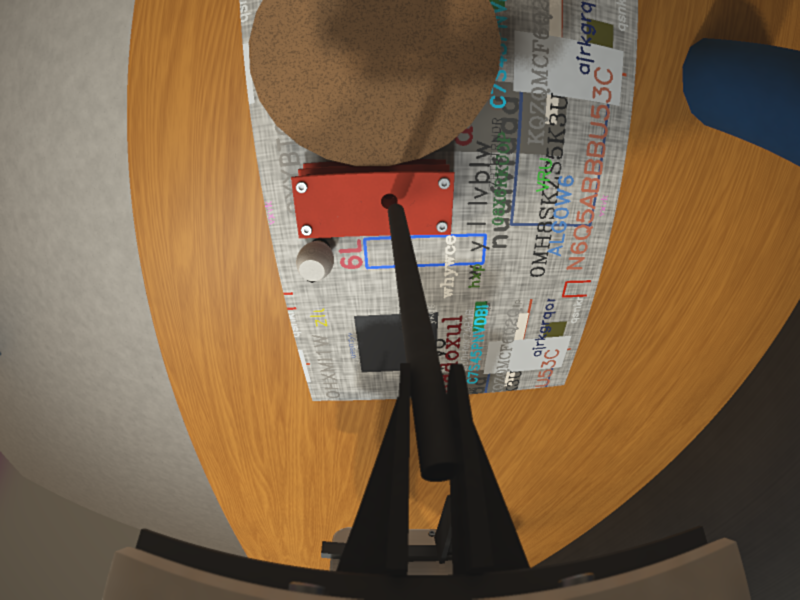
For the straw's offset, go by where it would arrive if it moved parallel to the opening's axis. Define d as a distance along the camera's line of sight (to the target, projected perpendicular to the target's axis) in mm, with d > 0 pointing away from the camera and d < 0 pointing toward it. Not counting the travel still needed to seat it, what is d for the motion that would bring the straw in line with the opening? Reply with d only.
-0.9
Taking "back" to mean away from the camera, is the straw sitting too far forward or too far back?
too far back
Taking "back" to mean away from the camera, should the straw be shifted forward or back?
forward
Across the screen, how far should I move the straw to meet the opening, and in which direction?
3.1 mm to the left
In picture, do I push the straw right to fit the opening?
No
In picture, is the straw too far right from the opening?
Yes
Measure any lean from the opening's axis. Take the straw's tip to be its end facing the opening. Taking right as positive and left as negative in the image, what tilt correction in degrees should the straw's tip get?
2°
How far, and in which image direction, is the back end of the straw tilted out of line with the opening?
2° to the right
